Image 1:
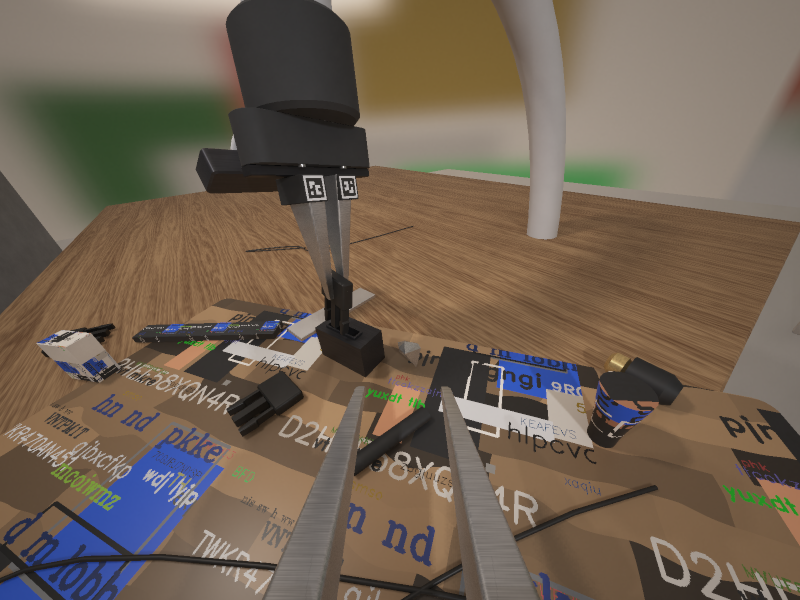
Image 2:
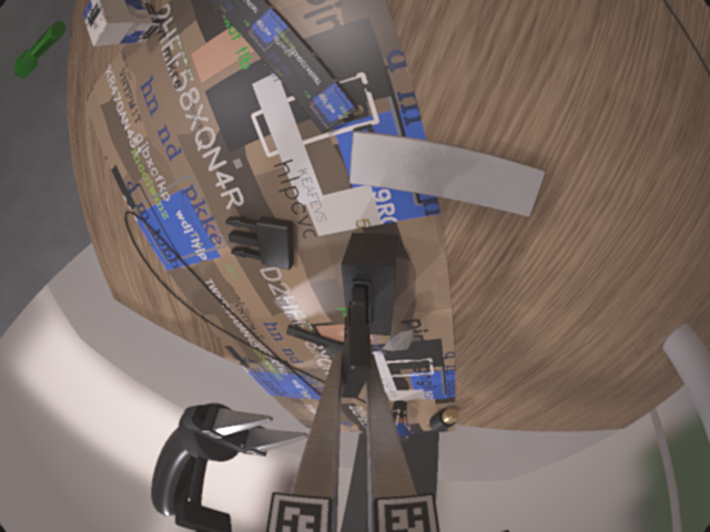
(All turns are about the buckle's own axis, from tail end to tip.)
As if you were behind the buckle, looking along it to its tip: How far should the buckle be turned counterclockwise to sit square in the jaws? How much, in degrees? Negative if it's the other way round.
9

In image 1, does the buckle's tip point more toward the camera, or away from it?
Away
